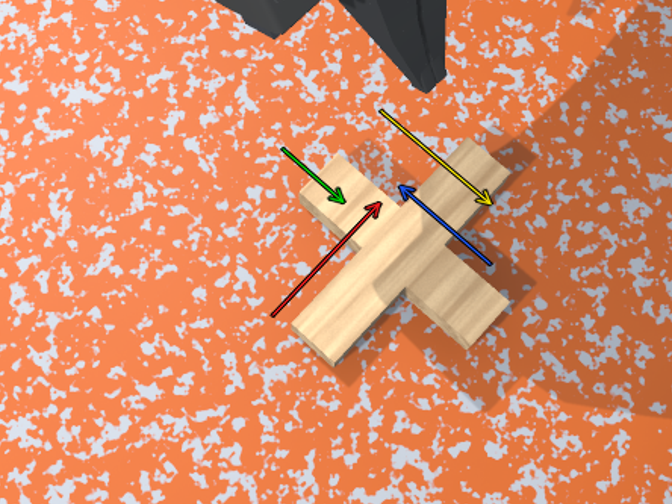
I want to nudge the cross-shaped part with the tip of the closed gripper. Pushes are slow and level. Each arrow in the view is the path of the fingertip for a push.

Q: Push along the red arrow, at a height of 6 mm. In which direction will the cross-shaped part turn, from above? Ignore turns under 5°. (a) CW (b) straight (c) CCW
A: a
